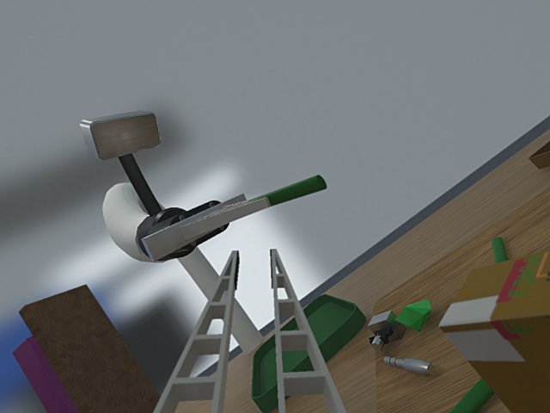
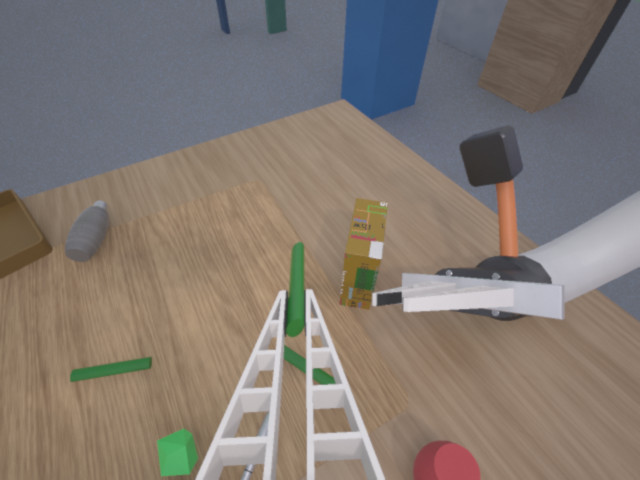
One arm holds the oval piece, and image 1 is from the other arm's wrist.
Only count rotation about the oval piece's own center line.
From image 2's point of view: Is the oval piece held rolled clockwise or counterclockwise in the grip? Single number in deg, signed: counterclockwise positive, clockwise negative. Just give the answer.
-27
